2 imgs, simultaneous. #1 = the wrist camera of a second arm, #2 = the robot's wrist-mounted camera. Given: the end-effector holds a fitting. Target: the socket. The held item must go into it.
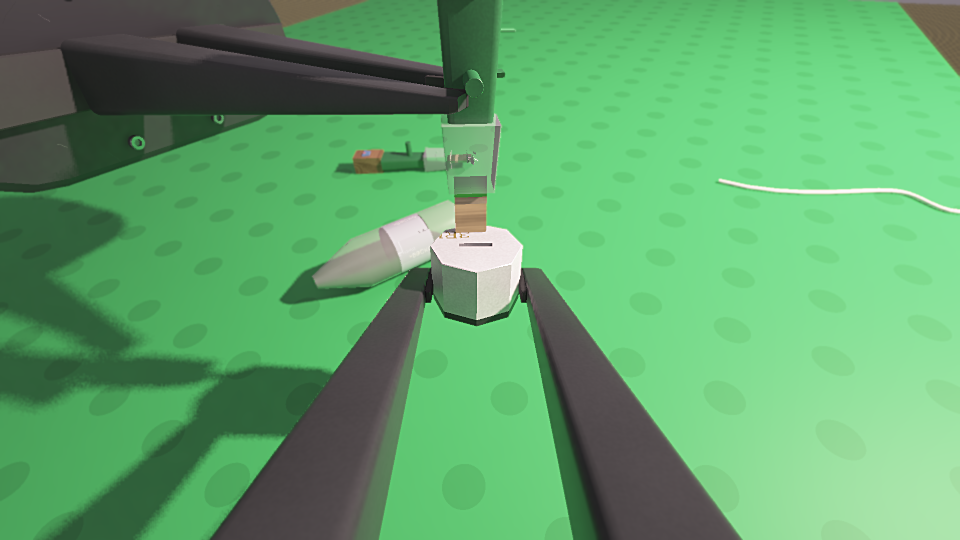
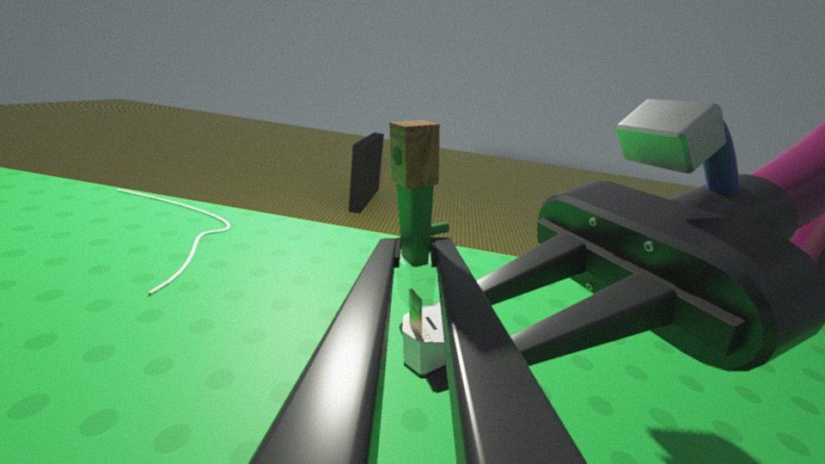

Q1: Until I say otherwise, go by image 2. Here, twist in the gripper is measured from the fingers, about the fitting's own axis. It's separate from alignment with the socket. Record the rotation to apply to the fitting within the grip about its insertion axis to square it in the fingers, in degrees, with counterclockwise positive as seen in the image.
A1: -26°
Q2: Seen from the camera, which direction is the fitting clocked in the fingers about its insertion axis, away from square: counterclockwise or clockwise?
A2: counterclockwise
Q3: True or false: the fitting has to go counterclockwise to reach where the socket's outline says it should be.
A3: False.
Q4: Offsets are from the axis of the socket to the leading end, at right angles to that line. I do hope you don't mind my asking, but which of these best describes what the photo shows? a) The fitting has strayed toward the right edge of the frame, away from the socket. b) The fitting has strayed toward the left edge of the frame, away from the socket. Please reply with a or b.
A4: b
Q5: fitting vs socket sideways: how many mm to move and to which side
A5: 7.1 mm, right
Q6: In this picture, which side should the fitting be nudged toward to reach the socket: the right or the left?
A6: It should be nudged toward the right.
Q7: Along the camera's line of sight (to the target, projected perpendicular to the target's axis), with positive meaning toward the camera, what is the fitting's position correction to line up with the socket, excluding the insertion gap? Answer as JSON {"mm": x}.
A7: {"mm": -4.7}
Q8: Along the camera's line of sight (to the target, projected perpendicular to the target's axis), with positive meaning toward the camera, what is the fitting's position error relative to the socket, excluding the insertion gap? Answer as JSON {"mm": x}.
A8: {"mm": 4.7}
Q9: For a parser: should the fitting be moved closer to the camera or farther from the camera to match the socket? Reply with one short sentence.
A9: It should be moved farther from the camera.
